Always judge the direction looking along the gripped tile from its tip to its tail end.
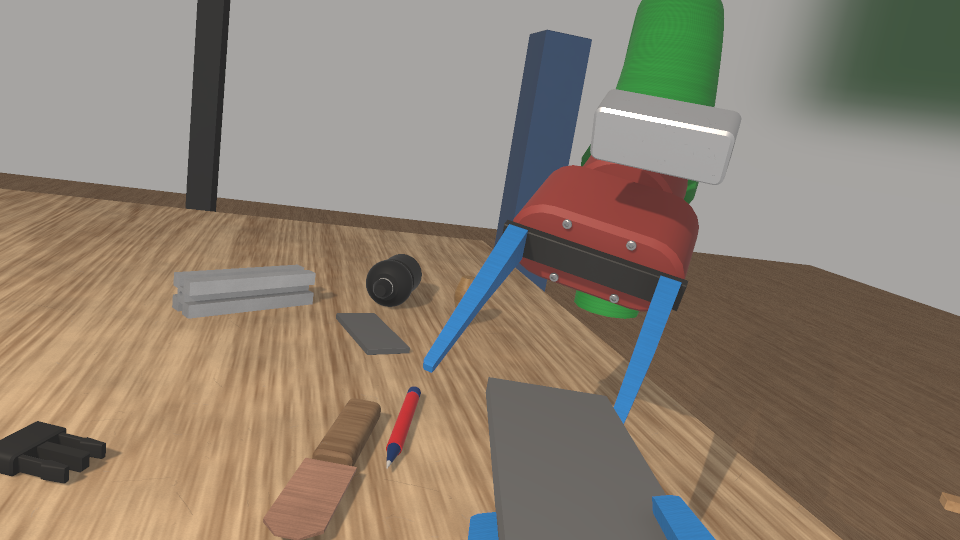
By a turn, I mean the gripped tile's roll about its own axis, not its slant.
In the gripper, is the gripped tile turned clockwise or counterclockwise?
Counterclockwise
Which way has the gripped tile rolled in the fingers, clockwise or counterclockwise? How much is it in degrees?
Counterclockwise, 15°
